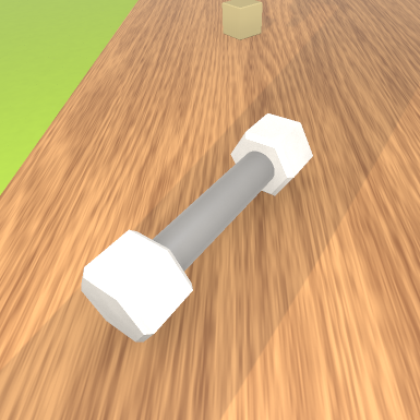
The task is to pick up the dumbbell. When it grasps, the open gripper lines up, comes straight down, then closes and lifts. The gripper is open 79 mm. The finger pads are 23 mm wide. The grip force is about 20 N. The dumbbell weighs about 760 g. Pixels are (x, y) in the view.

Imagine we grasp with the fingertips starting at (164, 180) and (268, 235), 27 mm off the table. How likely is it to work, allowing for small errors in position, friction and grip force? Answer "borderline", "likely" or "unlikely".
borderline
